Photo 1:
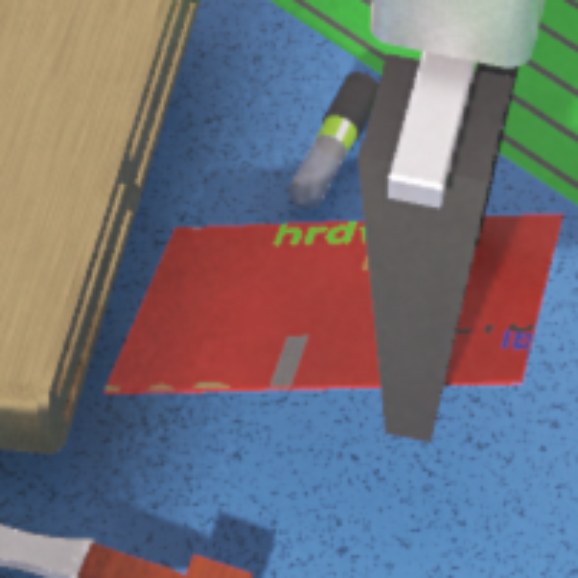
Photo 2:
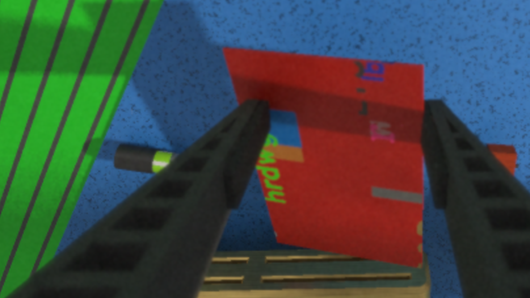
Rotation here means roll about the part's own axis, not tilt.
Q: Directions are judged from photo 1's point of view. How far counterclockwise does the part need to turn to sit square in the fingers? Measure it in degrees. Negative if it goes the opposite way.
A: 14.0
